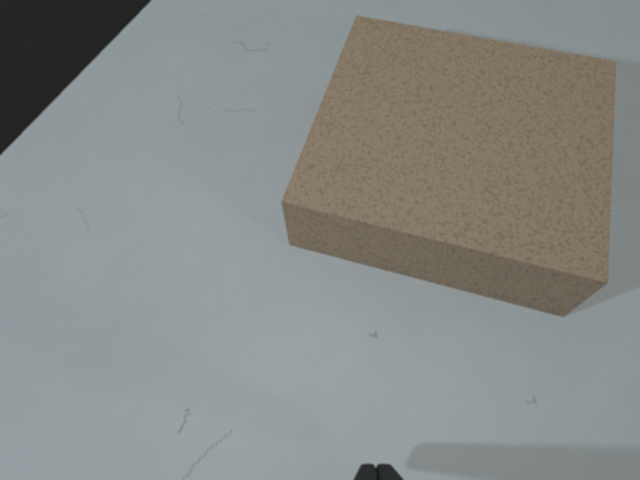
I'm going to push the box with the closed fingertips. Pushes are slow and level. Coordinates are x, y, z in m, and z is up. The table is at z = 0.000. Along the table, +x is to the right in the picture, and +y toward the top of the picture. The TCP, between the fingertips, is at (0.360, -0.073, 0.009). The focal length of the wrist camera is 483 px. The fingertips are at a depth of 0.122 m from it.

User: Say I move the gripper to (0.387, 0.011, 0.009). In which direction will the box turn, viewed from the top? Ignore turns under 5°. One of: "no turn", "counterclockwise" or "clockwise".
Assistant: no turn
